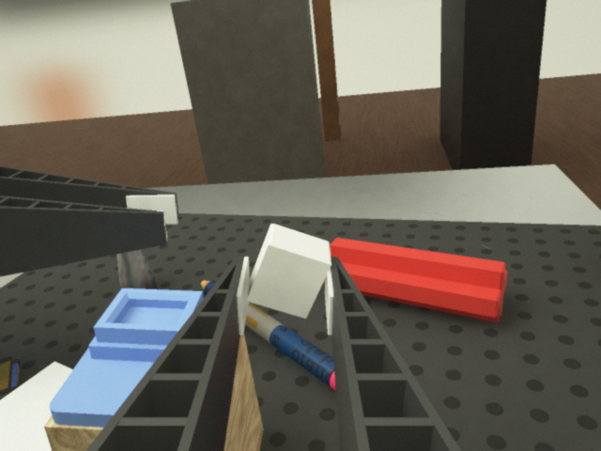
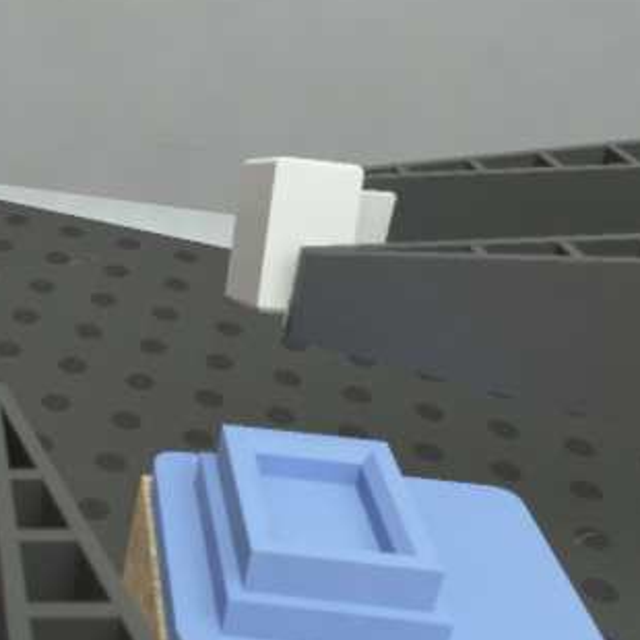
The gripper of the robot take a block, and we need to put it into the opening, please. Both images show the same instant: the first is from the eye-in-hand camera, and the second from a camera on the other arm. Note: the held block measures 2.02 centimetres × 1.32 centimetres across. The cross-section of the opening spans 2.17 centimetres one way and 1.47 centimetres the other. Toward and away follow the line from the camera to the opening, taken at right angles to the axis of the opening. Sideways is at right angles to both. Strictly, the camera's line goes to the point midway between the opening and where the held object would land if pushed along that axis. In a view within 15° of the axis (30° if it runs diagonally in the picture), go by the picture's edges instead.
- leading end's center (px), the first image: [276, 299]
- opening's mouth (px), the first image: [151, 308]
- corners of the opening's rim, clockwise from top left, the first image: [128, 295], [187, 297], [175, 322], [111, 319]
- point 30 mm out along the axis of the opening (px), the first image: [138, 230]
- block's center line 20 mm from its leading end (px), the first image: [297, 251]
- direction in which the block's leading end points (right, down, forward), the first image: [-0.35, 0.83, 0.44]
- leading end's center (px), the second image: [280, 309]
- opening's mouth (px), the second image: [324, 492]
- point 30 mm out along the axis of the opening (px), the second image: [374, 284]
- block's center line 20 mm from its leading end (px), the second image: [297, 184]
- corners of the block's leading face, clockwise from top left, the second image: [230, 300], [299, 308], [335, 319], [260, 311]
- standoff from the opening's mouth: 5.9 mm
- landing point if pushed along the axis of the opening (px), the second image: [273, 342]
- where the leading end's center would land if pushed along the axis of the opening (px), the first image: [277, 313]
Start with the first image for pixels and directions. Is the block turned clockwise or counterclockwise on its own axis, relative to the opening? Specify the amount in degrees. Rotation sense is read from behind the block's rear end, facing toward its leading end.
counterclockwise, 4°
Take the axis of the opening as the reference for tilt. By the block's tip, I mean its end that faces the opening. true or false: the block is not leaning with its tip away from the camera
false
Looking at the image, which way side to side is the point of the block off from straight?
Left
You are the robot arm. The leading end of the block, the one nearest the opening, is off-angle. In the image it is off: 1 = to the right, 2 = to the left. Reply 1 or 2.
2
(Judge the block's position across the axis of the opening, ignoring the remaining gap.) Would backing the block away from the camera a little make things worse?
No
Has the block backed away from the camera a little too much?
No
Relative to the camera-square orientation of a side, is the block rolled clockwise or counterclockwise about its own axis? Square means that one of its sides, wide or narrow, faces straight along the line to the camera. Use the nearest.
counterclockwise
